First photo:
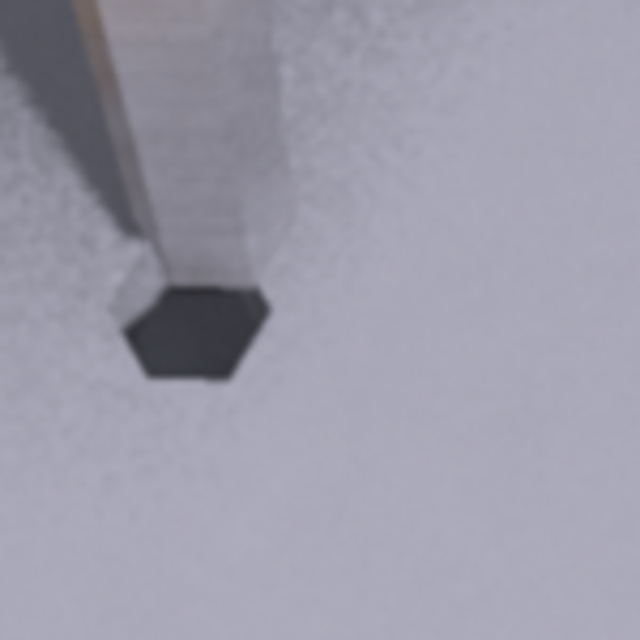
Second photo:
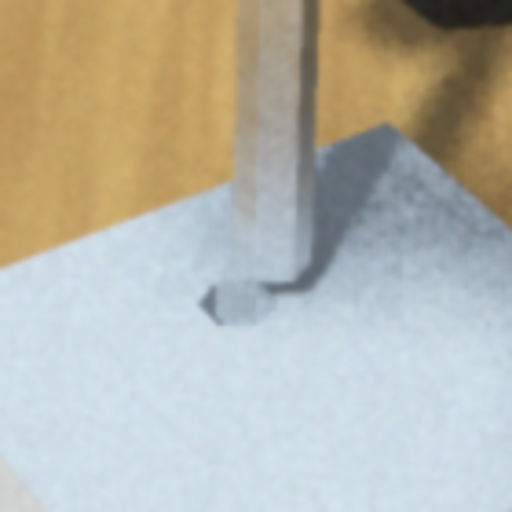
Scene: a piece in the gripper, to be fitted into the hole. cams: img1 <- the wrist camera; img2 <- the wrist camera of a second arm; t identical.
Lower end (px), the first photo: [216, 220]
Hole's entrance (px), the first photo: [189, 309]
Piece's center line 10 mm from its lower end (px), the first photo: [195, 124]
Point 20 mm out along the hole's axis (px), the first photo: [156, 138]
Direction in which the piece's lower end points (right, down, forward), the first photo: [0.02, 0.06, 1.00]
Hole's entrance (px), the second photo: [238, 302]
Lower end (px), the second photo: [271, 265]
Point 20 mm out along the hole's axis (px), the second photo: [239, 106]
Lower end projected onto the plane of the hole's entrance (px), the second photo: [271, 300]
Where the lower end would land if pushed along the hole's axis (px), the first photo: [221, 249]
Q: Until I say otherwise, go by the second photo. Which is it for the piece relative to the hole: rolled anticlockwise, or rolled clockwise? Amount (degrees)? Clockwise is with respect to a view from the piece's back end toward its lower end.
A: 0°
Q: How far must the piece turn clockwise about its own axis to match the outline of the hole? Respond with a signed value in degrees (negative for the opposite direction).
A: 0
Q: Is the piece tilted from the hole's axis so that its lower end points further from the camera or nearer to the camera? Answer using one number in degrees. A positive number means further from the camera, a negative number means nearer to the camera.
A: -2
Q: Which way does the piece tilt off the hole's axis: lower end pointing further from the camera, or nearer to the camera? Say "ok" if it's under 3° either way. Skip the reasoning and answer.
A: ok
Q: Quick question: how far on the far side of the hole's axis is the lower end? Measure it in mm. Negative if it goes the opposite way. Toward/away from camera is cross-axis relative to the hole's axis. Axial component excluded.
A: 0.3
